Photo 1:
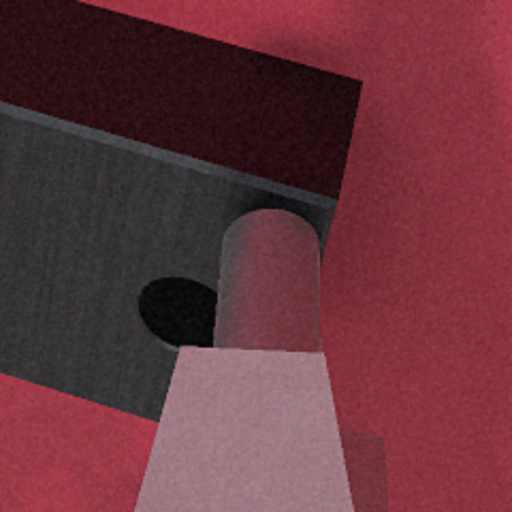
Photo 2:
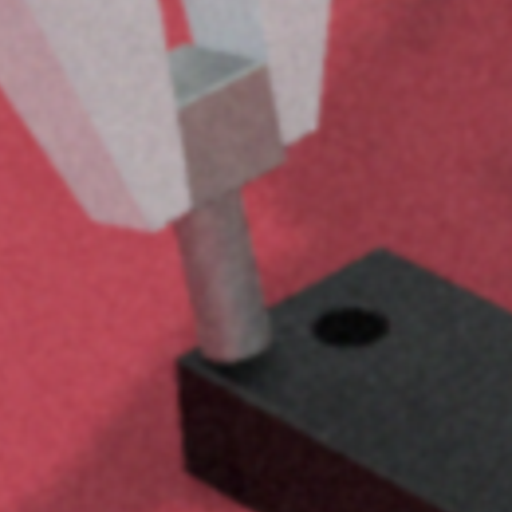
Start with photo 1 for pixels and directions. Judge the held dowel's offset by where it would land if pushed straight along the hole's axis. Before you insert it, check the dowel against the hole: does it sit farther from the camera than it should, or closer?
Closer

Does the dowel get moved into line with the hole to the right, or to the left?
left

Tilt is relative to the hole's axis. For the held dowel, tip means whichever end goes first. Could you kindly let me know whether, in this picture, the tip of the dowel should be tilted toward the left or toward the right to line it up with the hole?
The tip should be tilted toward the right.
